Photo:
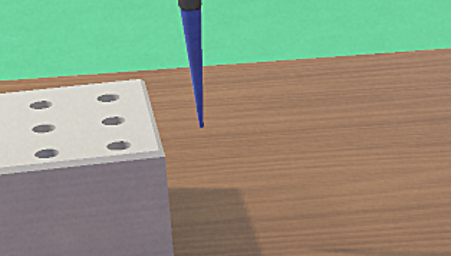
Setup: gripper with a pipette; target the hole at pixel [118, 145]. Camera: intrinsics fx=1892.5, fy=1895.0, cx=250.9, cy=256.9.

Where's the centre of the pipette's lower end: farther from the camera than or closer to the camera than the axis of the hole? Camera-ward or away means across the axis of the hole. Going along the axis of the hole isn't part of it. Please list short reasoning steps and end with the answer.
Tip at x=201, y=126, hole at x=118, y=145
Gap along the axis ≈ 0.2 mm
Pushed straight in, it lands at x=201, y=127
Its miss has a component of 11.5 px farther from the camera
Scale that way ≈ 1.01 px/mm
Offset = 11.5 / 1.01 = 11.4 mm
Final answer: farther
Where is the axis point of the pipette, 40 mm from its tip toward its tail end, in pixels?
x=191, y=21
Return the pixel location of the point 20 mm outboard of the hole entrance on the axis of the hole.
x=113, y=92
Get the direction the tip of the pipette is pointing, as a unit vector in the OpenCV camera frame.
[0.07, 0.89, 0.45]
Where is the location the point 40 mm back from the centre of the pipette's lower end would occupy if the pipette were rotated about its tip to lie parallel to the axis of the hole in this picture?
x=193, y=19
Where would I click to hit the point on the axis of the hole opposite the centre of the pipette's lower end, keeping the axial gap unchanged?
x=118, y=145
